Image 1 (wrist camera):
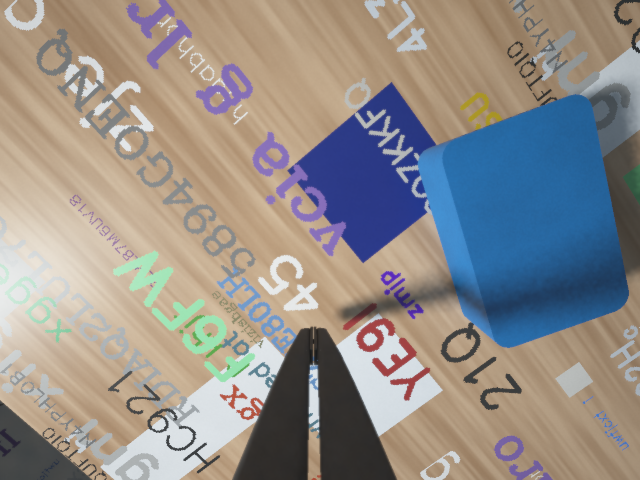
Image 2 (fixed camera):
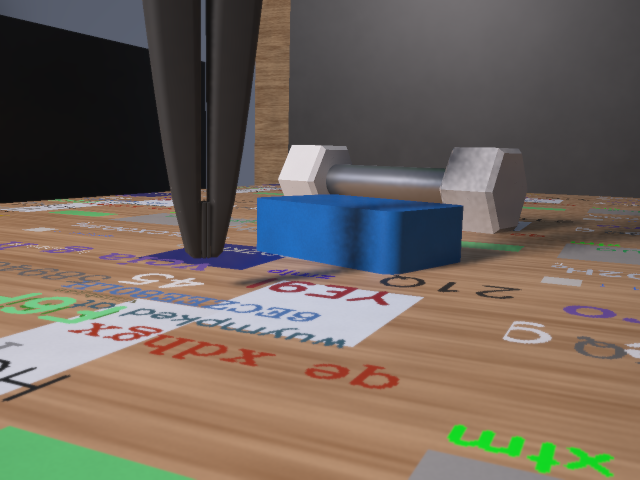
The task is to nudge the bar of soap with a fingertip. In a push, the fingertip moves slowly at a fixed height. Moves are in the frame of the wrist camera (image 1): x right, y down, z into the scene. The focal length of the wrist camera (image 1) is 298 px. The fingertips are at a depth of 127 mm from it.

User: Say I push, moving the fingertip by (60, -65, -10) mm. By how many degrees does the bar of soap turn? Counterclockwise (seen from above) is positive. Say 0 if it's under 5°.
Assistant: -23
